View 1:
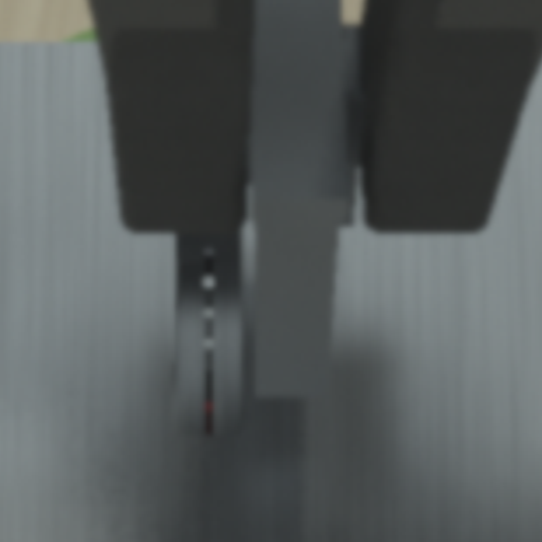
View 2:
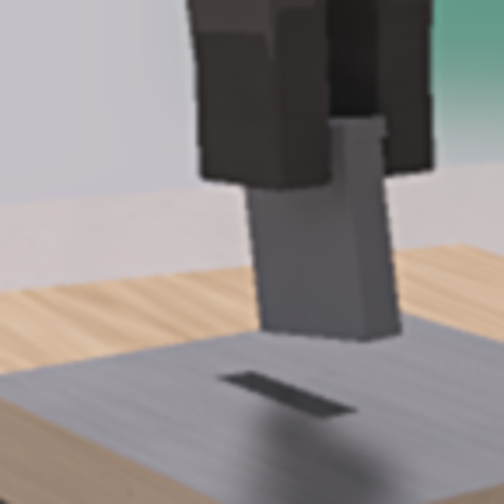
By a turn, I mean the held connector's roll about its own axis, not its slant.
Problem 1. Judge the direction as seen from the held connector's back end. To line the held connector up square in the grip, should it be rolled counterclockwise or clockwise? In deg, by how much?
counterclockwise, 0.1°
